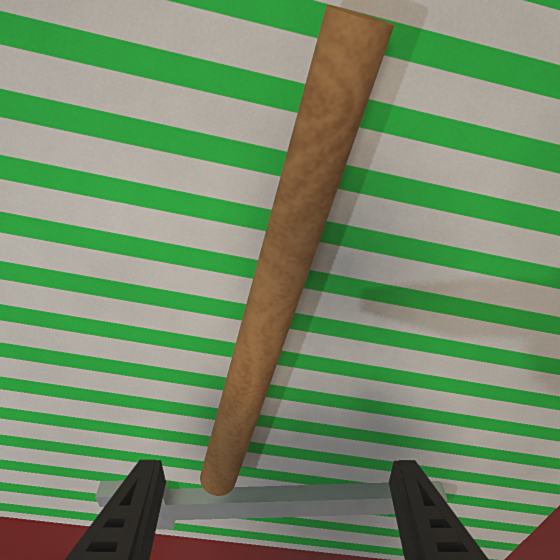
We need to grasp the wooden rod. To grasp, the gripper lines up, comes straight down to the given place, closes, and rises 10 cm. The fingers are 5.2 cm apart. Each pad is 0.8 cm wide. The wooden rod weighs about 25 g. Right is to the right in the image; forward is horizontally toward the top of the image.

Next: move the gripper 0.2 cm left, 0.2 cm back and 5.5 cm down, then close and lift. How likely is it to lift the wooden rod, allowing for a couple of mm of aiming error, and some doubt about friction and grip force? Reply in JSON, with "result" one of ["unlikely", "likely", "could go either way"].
{"result": "unlikely"}

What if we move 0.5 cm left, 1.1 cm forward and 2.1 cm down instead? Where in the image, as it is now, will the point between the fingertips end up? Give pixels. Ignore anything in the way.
(258, 371)

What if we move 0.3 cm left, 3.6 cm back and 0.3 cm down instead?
(266, 537)

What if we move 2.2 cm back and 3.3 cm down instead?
(278, 418)
